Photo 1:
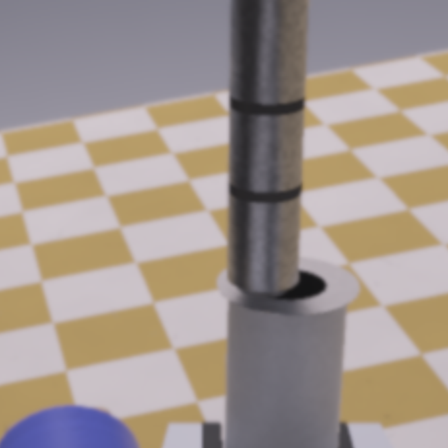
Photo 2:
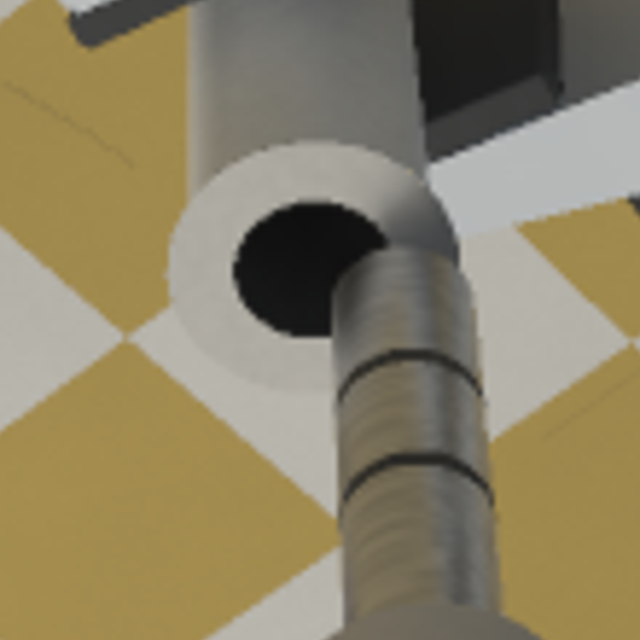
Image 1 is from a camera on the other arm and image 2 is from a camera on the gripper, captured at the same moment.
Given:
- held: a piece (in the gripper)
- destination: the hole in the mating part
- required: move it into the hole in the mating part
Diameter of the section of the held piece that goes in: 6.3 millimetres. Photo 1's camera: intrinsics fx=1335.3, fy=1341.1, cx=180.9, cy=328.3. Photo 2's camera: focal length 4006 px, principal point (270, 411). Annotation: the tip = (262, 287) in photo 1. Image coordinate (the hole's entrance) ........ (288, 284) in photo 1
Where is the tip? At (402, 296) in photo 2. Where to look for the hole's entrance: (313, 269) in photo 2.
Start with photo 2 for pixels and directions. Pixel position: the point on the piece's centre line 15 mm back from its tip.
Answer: (415, 493)

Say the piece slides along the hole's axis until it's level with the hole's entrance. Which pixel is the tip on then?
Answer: (401, 284)

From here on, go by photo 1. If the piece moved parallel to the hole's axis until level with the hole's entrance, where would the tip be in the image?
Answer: (261, 298)

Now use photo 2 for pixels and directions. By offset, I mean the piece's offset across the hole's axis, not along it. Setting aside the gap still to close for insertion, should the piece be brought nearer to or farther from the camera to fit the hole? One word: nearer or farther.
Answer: nearer

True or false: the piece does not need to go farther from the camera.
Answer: True

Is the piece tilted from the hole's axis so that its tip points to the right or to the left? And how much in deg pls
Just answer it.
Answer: 1° right
